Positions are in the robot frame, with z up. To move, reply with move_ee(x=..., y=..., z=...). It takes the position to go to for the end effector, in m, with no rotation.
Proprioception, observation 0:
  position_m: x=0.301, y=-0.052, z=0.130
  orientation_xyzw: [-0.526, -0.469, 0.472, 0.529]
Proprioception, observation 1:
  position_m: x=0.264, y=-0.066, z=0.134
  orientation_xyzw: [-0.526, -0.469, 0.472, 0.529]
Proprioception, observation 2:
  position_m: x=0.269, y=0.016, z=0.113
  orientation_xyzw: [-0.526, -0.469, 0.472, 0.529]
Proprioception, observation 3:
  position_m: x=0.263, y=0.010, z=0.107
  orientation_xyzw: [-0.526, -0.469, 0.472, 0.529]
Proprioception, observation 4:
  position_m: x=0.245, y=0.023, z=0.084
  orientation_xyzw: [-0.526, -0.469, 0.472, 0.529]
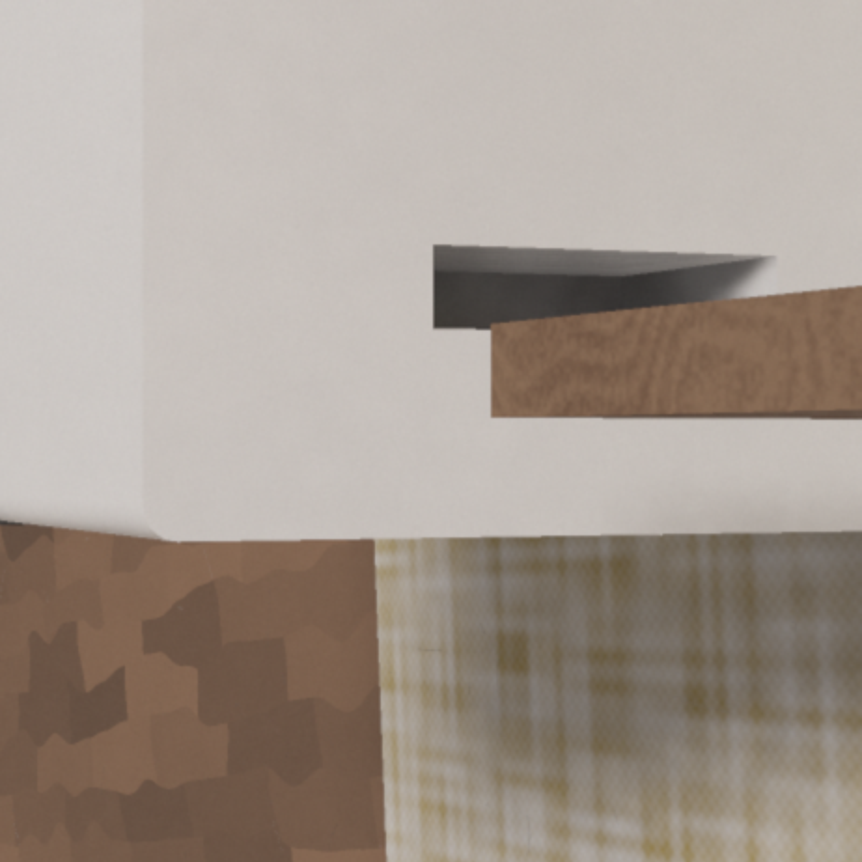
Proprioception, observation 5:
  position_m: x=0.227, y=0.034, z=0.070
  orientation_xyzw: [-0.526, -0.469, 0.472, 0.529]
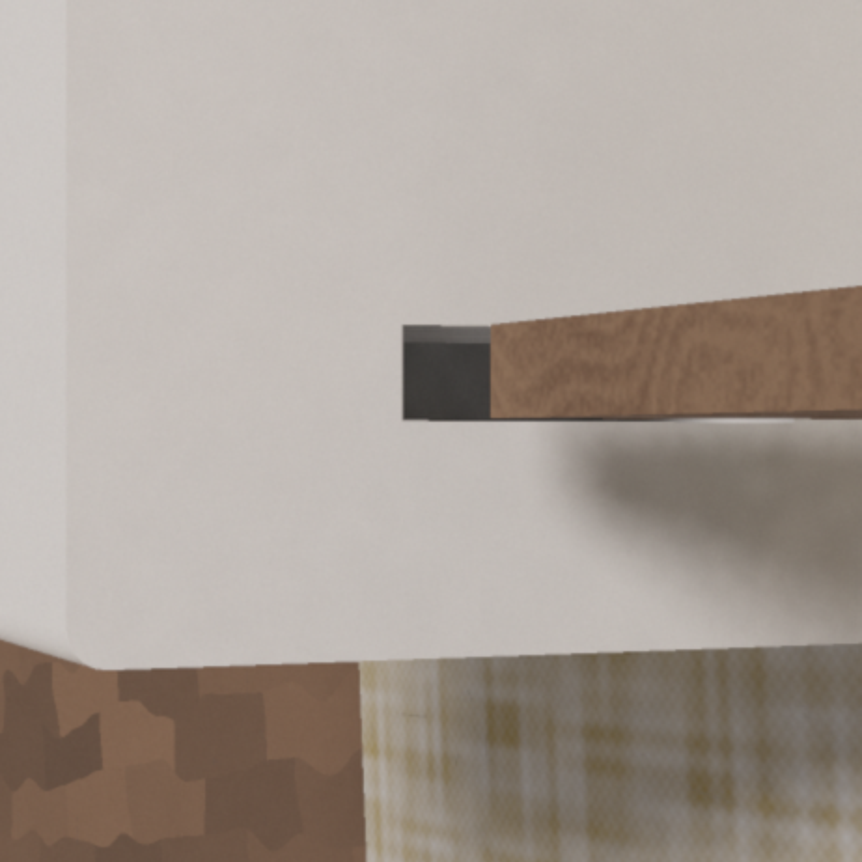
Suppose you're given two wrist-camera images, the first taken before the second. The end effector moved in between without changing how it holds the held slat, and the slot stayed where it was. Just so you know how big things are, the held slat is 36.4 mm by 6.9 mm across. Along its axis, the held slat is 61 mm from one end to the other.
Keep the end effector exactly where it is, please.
move_ee(x=0.227, y=0.034, z=0.070)
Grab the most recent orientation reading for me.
[-0.526, -0.469, 0.472, 0.529]
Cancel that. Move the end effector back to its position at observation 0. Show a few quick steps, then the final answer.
Now at x=0.227, y=0.034, z=0.070
Move by x=0.074, y=-0.086, z=0.060
x: 0.227 + 0.074 = 0.301
y: 0.034 - 0.086 = -0.052
z: 0.070 + 0.060 = 0.130
Final answer: move_ee(x=0.301, y=-0.052, z=0.130)
